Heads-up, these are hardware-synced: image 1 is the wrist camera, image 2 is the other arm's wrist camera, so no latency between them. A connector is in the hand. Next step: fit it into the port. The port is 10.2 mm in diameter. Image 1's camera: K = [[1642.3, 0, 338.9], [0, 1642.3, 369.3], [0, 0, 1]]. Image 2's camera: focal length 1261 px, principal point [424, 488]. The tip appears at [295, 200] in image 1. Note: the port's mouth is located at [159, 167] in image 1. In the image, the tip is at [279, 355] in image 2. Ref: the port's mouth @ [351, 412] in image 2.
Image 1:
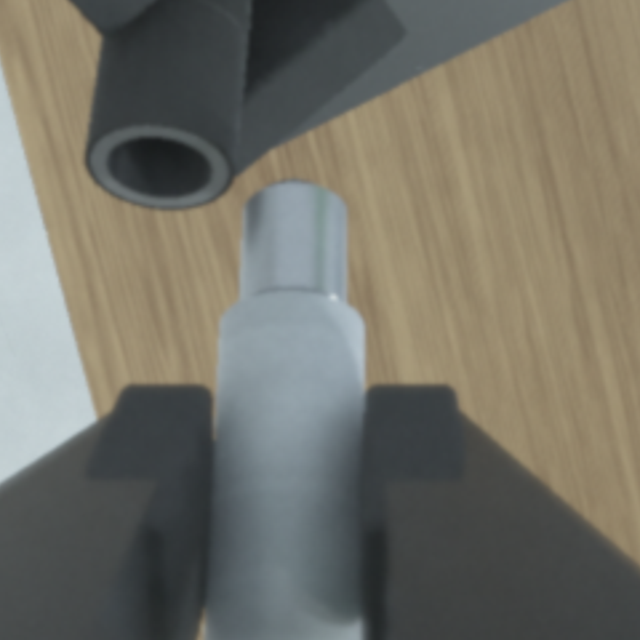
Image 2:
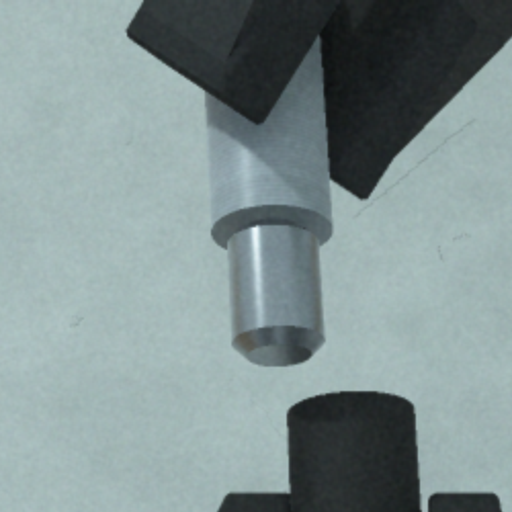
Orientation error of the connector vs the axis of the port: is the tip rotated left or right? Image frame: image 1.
Left
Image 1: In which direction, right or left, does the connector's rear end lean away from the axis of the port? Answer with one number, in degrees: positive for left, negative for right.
-2
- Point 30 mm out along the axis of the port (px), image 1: [125, 451]
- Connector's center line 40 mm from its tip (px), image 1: [284, 600]
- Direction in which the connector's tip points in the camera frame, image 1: [0.01, -0.88, 0.48]
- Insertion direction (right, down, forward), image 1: [0.05, -0.88, 0.48]
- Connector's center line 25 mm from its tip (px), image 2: [267, 139]
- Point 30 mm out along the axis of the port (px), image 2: [339, 173]
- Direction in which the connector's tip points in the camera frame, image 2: [0.08, 0.97, -0.23]
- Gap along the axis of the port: 2.8 mm
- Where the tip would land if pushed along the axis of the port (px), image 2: [280, 381]
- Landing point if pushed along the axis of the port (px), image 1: [297, 175]
